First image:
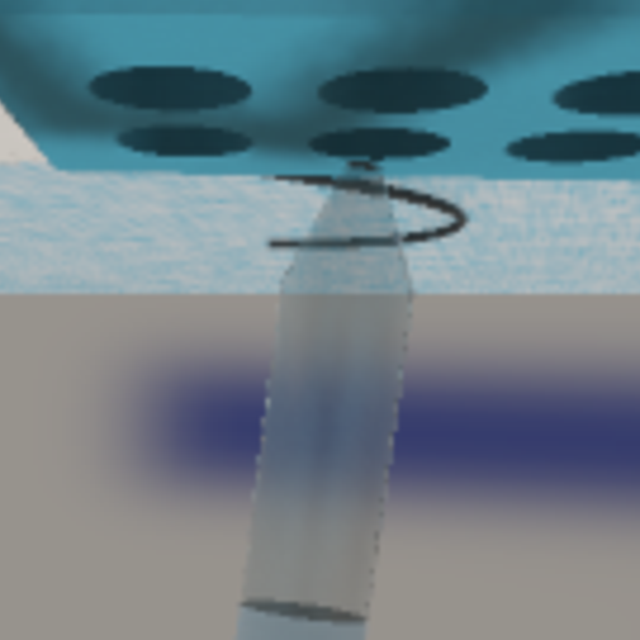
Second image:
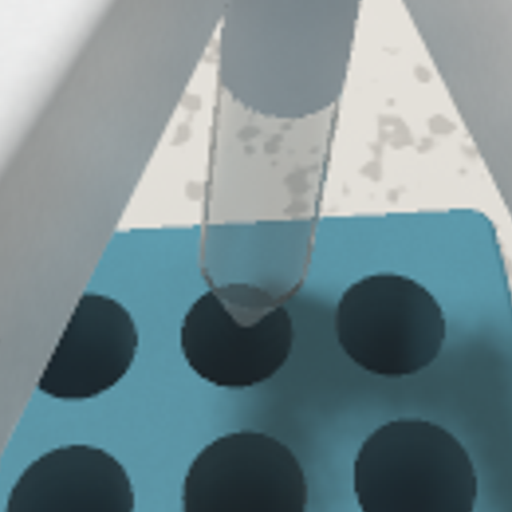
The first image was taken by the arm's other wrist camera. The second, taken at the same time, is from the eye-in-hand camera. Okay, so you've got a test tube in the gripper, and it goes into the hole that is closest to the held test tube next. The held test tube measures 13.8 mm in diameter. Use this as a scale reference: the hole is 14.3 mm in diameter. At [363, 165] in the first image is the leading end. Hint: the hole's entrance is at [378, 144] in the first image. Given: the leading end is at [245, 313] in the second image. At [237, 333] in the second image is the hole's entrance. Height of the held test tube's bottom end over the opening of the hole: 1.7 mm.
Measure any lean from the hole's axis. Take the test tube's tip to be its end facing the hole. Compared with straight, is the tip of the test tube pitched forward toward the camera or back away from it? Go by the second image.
The tip is pitched back away from the camera.
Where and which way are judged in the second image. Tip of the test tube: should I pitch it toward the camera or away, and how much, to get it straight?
Toward, 2°
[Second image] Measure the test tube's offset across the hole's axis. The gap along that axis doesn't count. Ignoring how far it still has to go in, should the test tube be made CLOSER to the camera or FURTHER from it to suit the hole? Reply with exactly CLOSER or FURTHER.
CLOSER
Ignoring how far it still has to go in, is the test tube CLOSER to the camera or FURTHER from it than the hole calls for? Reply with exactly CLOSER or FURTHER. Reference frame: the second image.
FURTHER
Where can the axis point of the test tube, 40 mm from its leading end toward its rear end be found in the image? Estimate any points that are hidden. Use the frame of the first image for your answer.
[312, 548]
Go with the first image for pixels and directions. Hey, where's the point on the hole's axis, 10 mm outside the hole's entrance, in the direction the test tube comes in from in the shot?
[372, 246]
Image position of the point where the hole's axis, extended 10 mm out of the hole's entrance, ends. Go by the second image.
[237, 286]
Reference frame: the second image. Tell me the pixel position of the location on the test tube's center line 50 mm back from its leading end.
[285, 45]
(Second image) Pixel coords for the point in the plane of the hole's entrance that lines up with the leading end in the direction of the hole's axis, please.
[245, 321]
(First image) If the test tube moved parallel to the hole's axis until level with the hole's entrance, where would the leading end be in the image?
[364, 148]
